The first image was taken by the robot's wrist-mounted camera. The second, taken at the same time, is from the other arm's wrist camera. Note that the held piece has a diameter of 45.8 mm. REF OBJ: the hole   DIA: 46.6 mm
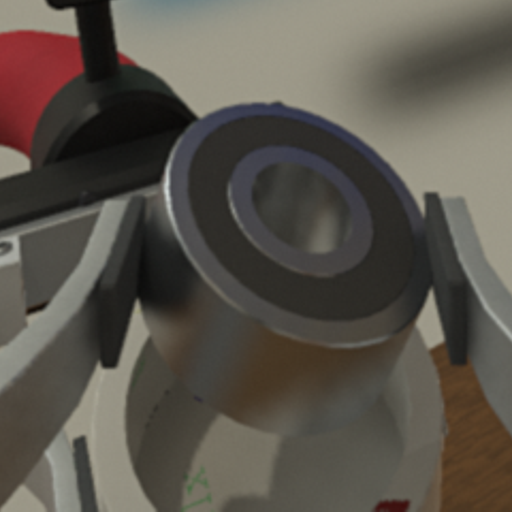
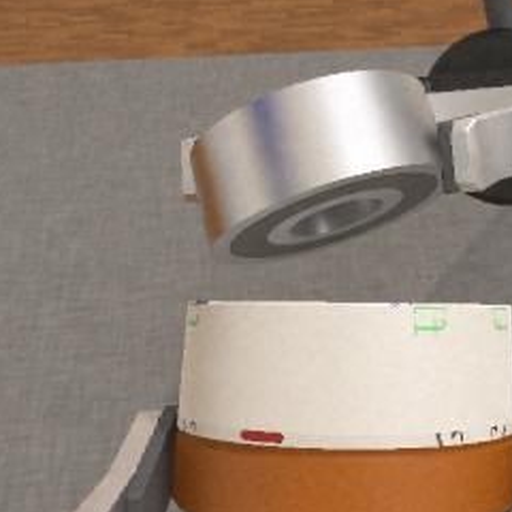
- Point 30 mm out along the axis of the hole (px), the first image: (262, 241)

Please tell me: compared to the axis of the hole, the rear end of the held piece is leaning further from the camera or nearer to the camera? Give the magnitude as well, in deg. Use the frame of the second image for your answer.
8° further
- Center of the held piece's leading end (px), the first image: (268, 285)
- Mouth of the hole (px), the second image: (350, 303)
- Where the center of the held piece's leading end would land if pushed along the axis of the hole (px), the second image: (334, 303)
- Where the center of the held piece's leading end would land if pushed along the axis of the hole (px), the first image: (270, 350)
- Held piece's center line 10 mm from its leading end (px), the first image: (287, 240)
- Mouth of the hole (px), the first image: (267, 388)

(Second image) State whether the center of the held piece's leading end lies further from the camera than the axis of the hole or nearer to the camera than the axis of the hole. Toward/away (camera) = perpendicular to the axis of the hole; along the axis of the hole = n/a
Nearer

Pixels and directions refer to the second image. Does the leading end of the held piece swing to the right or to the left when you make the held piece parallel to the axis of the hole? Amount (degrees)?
18° left

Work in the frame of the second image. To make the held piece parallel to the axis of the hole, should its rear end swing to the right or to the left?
Right
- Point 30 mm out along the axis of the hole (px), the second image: (353, 134)
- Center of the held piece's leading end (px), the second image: (336, 217)
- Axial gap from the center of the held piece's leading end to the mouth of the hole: 14 mm

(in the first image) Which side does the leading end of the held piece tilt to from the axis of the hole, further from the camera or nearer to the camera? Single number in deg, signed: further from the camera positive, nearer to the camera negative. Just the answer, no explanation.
1
